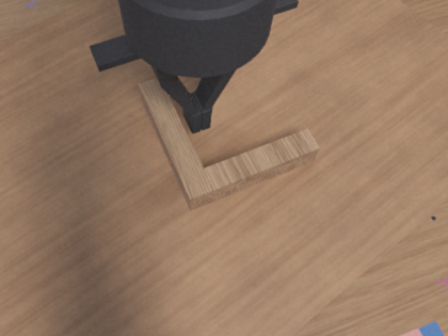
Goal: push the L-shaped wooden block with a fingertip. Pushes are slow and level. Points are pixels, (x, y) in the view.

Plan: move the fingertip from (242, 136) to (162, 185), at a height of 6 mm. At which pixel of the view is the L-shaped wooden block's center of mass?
(212, 151)

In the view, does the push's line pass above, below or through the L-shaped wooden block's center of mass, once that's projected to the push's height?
Through it

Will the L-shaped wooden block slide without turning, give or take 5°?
Yes.
